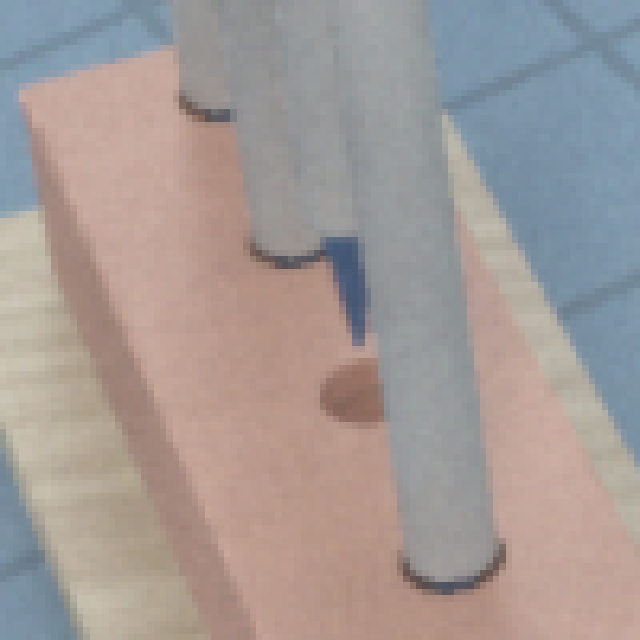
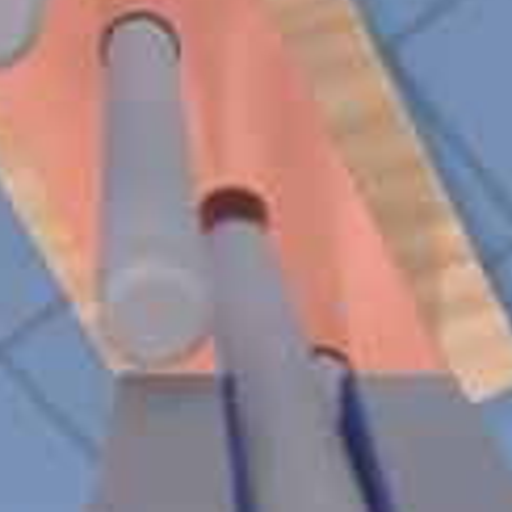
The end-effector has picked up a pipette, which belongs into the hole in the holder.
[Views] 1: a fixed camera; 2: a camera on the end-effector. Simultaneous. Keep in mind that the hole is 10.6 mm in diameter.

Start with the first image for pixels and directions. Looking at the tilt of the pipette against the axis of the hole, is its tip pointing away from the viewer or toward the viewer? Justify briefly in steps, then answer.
If it were straight, the pipette would be seen about 50° from end-on
It's seen about 56° from end-on
Its rear end leans 56 - 50 = 6° away from the viewer, so its tip points toward the viewer
Answer: toward

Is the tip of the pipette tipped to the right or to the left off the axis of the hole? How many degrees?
left, 2°

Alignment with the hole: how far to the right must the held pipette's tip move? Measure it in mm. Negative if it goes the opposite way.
0.5

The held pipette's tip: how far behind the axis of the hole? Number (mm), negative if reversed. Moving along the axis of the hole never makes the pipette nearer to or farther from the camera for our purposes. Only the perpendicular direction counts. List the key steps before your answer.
The first image: tip at (359, 344), hole at (371, 391)
The second image: tip at (226, 217), hole at (232, 221)
Let g be the gap along the axis, d the offset away from the first image's camera, and s the offset to the right in the first image
s ≈ -0.5 mm
In the first image it looks 5.0 mm out along the axis: 0.76 g + 0.65 d = 5.0
In the second image it looks -0.8 mm out along the axis: 0.39 g - 0.92 d - 0.06 s = -0.8
Solving: g = 4.3 mm, d = 2.7 mm
Answer: 2.7
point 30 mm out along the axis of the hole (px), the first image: (338, 163)
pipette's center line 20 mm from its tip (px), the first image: (341, 181)
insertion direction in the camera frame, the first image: [0.06, 0.81, 0.58]
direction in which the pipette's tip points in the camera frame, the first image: [0.05, 0.87, 0.50]
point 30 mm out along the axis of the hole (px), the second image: (252, 321)
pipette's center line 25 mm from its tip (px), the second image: (242, 279)
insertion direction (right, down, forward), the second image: [-0.02, -0.29, 0.96]
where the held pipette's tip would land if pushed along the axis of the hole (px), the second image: (224, 205)
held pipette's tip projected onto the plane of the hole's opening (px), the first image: (364, 375)

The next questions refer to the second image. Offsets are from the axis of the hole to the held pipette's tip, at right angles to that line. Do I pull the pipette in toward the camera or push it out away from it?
Push it out away from the camera, 2.7 mm.

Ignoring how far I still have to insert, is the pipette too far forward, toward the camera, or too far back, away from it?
It's too far forward.
